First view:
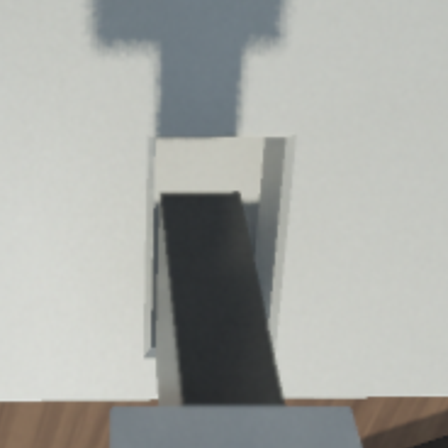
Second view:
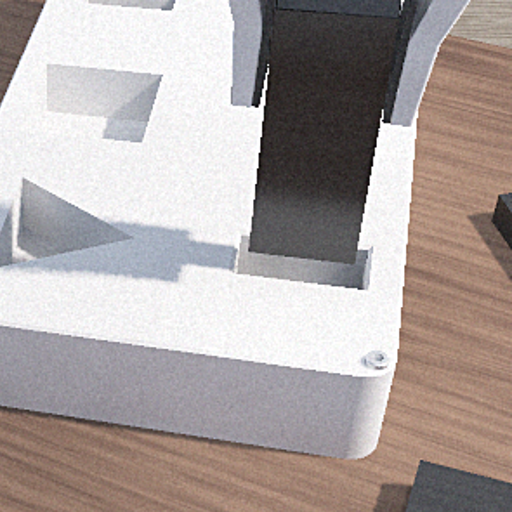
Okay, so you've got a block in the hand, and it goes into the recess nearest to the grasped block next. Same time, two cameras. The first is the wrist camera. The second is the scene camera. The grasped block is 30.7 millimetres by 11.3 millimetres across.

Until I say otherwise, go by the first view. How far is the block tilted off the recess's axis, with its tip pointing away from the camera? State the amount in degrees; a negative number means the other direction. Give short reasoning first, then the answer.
Tip at (195, 280)
20 mm back along its center line: (207, 365)
If it were straight, that would be at (207, 366)
The difference has a component of 0.9 px towards the camera
At about 5.81 px/mm, that's 0.9 / 5.81 = 0.2 mm
Its back end leans asin(0.2 / 20) = 1° that way, so its tip points away from the camera
So: +1

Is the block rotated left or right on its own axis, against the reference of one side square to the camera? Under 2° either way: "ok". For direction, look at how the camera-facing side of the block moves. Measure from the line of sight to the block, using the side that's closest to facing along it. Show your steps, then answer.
Across its tip, its midline runs from (157, 280) to (233, 280)
Square to the camera, that would run from (157, 285) to (233, 275)
So it's rolled about 9° right
So: Right

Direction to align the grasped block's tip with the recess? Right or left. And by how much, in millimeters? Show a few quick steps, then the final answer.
Tip at (195, 280), recess at (215, 252)
Gap along the axis ≈ 7.4 mm
Pushed straight in, it lands at (191, 252)
Its miss has a component of 23.4 px left
Scale that way ≈ 6.53 px/mm
Offset = 23.4 / 6.53 = 3.6 mm
So: 3.6 mm right
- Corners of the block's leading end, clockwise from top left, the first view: (159, 190), (239, 190), (227, 361), (155, 362)
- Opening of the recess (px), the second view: (301, 258)
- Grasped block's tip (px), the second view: (302, 247)
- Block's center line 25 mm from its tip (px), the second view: (312, 178)
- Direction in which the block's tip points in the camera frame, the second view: [0.07, 0.69, 0.72]
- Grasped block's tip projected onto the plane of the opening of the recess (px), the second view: (299, 266)
